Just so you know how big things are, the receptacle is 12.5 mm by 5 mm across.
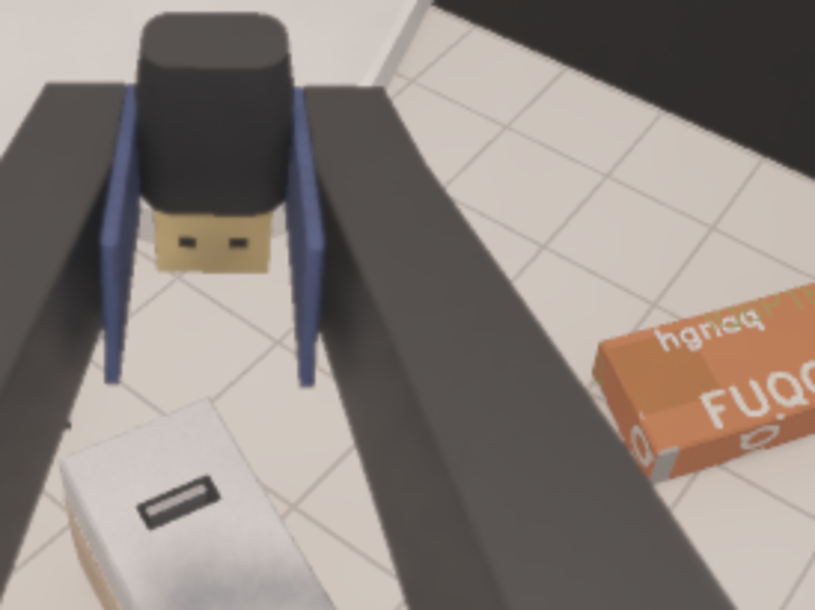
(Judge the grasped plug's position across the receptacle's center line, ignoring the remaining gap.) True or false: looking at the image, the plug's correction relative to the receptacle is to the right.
False
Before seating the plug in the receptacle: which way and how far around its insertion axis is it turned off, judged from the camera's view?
clockwise 28°
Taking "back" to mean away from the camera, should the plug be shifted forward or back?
back
